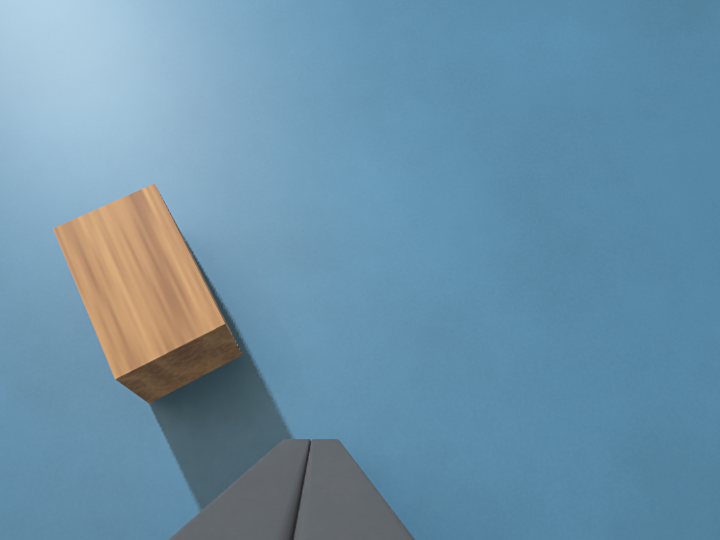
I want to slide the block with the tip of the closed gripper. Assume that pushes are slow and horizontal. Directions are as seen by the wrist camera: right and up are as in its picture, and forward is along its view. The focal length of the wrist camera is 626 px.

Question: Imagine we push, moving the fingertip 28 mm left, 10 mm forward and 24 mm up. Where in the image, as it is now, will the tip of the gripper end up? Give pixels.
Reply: [201, 340]

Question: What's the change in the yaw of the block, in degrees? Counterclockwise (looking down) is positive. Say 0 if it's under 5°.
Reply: 0
